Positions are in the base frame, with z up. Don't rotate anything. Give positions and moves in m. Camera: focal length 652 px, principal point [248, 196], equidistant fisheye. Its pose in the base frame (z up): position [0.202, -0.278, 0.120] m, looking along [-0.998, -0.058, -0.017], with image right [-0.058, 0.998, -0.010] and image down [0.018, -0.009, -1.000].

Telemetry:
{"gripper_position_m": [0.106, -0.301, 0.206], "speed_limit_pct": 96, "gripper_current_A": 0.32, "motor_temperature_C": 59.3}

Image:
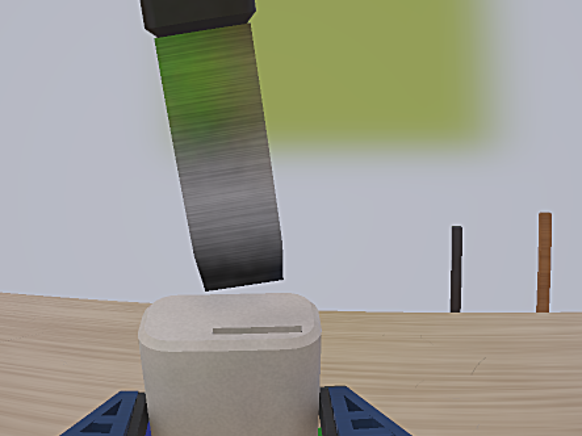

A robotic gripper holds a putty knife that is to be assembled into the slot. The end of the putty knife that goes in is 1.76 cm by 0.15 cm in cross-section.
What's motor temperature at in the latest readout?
59.3 C
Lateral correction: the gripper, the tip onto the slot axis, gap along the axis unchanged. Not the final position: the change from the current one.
[0.000, 0.002, 0.000]
